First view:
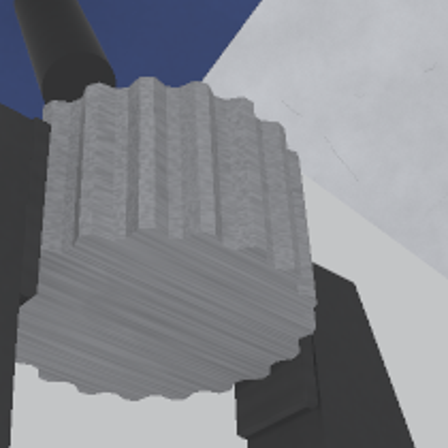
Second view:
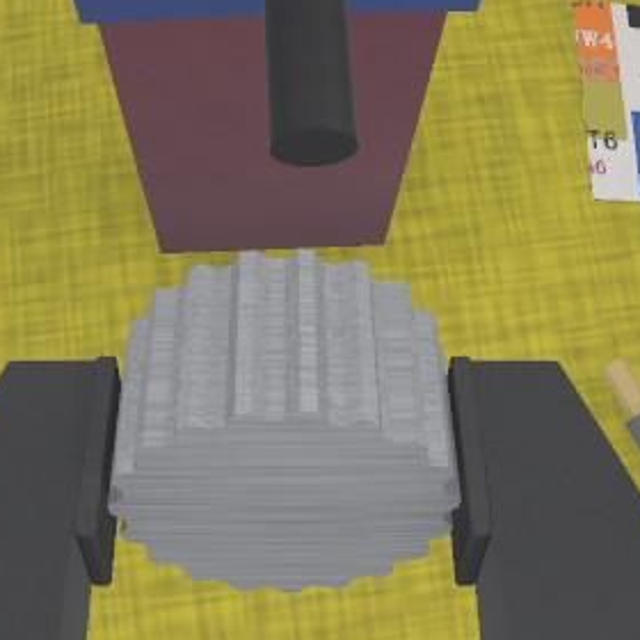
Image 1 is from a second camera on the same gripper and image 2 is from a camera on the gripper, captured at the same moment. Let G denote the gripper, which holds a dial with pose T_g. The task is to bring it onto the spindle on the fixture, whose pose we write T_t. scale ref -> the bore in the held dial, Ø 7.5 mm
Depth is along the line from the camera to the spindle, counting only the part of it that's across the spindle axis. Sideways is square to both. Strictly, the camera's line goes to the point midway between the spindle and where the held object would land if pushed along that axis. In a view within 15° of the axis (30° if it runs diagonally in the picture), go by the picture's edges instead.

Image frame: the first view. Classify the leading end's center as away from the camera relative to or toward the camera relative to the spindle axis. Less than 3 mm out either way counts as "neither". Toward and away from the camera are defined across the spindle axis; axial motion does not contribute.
neither
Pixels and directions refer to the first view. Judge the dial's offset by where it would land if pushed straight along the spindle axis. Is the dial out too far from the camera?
Yes
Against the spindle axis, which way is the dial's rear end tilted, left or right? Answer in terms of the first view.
left
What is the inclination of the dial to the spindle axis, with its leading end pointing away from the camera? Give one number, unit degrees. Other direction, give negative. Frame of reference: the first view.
-16
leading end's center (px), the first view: [151, 182]
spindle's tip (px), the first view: [79, 87]
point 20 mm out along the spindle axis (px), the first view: [121, 189]
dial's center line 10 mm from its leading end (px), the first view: [151, 286]
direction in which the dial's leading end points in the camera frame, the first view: [0.00, -0.75, 0.66]
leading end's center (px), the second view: [284, 361]
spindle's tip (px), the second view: [313, 148]
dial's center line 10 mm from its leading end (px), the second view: [284, 471]
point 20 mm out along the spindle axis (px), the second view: [328, 390]
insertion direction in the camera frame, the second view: [-0.04, -0.96, 0.29]
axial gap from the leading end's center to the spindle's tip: 17.4 mm
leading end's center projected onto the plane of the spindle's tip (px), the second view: [274, 154]
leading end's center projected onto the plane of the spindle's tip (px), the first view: [110, 95]
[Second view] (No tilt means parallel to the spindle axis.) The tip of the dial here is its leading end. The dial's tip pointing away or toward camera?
away
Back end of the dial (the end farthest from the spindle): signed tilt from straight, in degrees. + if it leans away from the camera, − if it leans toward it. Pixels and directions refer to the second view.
-25°
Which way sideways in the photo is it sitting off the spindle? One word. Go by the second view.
left
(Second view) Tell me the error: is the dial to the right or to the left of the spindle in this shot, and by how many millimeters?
To the left, 3.2 millimeters
